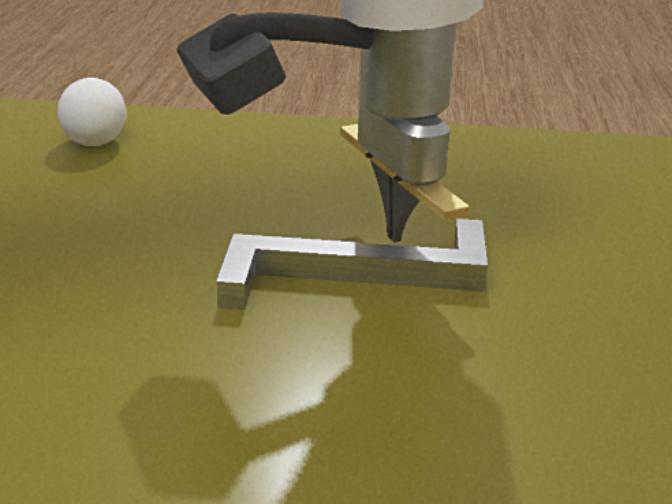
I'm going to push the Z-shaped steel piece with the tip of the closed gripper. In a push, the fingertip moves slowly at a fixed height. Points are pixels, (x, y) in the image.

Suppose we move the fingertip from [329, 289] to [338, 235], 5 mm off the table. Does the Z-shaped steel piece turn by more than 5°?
Yes
